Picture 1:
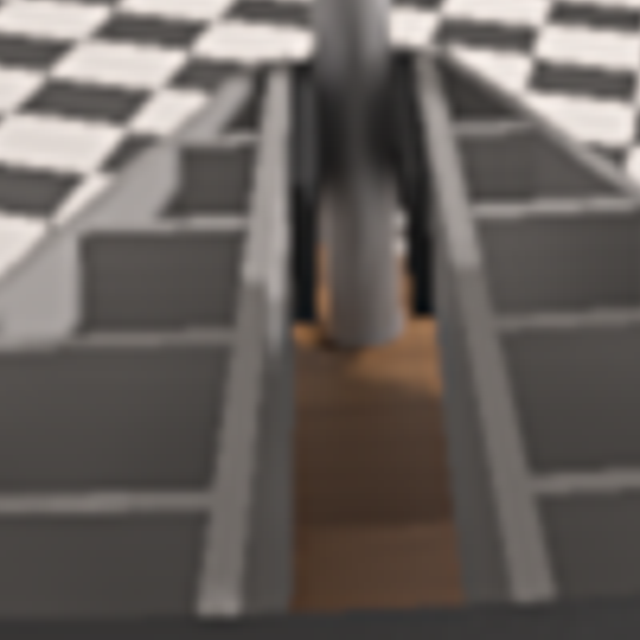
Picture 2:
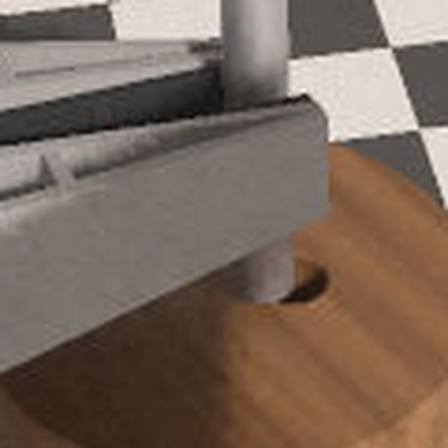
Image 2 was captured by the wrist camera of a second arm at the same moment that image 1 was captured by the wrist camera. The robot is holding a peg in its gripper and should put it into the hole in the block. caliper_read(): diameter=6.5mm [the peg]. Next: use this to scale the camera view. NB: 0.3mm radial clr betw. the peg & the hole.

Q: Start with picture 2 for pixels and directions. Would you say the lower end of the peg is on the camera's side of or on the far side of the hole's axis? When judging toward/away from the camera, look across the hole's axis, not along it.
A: Camera's side

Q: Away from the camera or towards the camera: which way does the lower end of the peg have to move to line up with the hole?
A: Away

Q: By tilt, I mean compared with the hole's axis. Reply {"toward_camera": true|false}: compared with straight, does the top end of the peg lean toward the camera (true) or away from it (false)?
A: {"toward_camera": false}

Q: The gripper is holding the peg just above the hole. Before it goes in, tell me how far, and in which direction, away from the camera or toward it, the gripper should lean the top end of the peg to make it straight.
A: 7 degrees, toward the camera

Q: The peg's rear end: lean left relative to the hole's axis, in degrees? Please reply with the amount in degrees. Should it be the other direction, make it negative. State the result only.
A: 0
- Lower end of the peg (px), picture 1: (365, 338)
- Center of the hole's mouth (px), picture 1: (338, 332)
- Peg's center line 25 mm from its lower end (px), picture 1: (352, 63)
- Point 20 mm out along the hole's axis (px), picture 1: (353, 122)
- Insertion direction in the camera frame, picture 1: [-0.05, 0.96, 0.28]
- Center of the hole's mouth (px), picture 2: (292, 278)
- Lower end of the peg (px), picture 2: (263, 290)
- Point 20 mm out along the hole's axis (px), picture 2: (288, 127)
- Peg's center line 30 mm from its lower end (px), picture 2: (254, 36)
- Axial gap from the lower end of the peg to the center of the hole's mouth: 1.5 mm
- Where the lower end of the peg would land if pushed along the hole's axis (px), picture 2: (263, 301)
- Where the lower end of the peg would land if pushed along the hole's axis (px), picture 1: (363, 354)

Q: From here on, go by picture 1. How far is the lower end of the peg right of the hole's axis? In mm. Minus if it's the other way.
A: 2.3

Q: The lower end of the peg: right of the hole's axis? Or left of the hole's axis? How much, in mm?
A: Right, 2.3 mm
